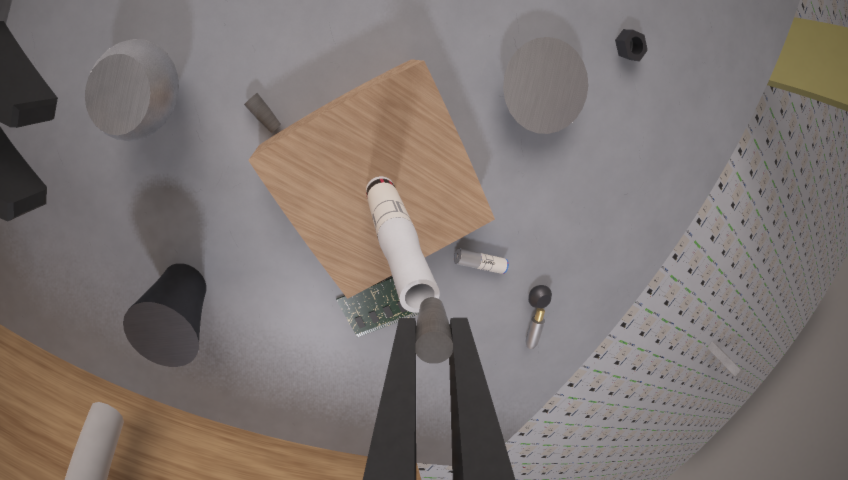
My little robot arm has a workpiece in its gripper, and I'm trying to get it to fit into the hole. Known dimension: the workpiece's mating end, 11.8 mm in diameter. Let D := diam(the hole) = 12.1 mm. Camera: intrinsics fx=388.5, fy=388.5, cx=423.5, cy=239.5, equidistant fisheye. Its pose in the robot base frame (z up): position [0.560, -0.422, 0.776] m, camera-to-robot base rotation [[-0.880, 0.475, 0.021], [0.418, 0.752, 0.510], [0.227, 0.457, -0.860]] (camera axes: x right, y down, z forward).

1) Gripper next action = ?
Tilt the workpiece's tail end 9 degrees to the right and 14 degrees away from the viewer, pivoting on its tip. Shift the workpiece 2.7 mm to the left and 3.7 mm toward the viewer. Then guide it straight in.

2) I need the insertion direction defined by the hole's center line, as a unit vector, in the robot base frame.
[0.00, 0.00, -1.00]

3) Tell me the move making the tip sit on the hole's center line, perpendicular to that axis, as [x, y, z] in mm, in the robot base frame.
[2.1, -4.0, 0.0]

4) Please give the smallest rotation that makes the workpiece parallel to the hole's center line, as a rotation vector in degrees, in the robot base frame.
[-15, -6, 0]
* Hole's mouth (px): (419, 296)
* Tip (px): (431, 307)
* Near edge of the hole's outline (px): (415, 285)
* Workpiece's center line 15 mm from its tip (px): (432, 327)
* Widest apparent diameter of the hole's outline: 31 px
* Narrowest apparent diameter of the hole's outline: 24 px
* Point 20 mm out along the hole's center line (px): (432, 328)
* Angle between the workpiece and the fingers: 27 degrees
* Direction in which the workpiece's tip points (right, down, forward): [-0.01, -0.29, 0.96]
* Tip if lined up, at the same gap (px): (422, 303)
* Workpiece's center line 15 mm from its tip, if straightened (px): (441, 332)
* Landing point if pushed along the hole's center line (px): (428, 300)
